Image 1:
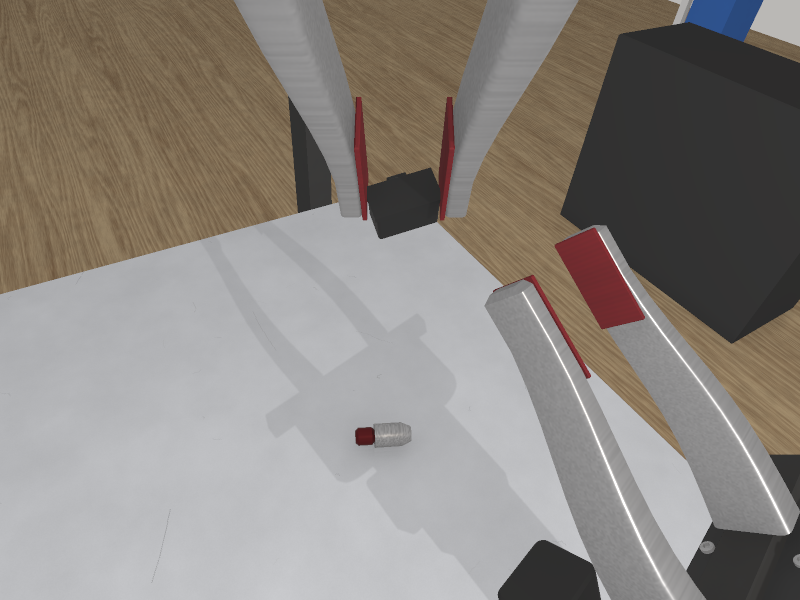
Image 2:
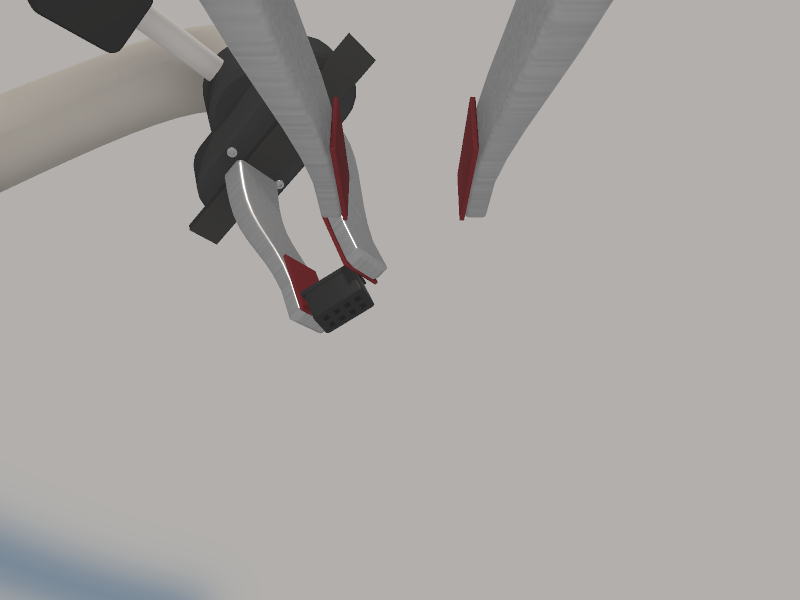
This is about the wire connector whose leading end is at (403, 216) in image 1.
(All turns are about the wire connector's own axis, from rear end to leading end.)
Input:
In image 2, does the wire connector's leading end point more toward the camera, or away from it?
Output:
toward

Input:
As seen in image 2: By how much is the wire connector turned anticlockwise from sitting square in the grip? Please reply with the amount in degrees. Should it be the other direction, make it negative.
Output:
-19

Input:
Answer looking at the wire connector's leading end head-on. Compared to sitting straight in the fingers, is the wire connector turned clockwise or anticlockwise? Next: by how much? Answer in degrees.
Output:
19° clockwise
